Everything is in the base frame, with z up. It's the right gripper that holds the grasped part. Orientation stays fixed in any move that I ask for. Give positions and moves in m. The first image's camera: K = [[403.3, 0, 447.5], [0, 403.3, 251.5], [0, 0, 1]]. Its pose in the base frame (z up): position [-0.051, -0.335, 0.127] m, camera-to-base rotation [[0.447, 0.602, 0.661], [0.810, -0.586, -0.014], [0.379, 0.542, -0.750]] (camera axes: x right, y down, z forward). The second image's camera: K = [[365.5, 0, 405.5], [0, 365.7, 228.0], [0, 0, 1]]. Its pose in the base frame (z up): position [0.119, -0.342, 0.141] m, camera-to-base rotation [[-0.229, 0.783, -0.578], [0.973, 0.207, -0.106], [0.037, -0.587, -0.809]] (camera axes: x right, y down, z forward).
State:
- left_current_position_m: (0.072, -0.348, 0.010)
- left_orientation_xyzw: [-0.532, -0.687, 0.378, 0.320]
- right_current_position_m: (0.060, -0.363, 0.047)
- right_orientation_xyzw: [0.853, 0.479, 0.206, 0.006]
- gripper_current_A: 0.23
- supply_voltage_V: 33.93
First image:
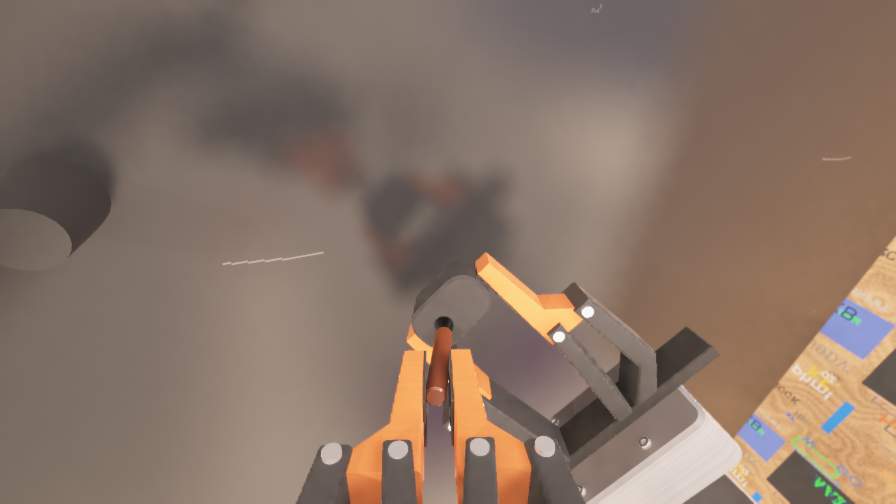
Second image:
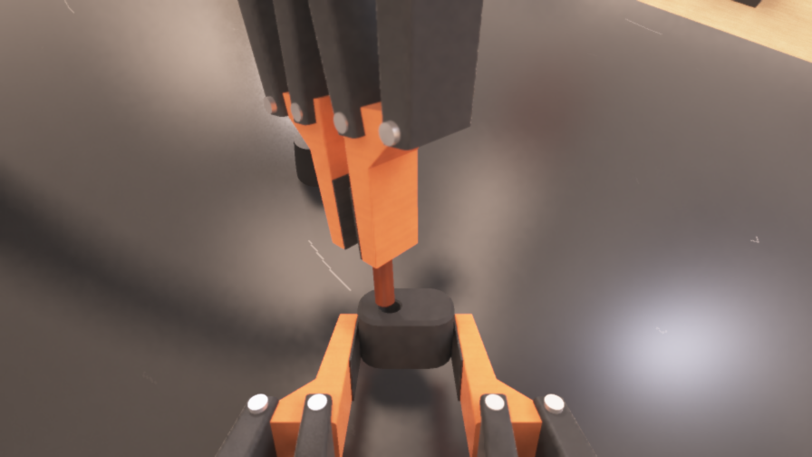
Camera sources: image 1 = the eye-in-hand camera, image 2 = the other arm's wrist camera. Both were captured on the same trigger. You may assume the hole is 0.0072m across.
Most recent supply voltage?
33.93 V
